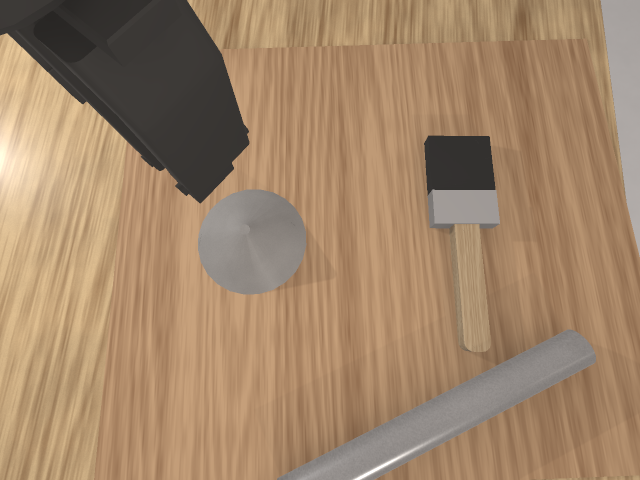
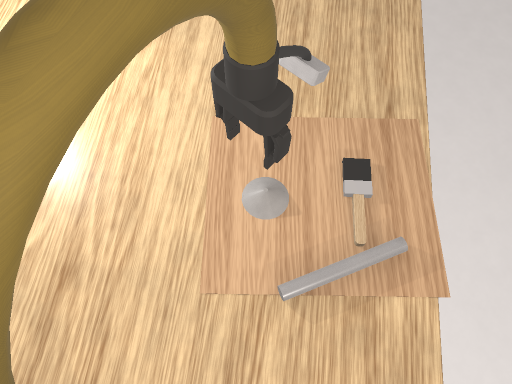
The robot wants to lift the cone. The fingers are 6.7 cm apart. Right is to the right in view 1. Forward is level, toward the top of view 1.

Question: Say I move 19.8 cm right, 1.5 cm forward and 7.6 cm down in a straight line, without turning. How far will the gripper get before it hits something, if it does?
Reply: All the way
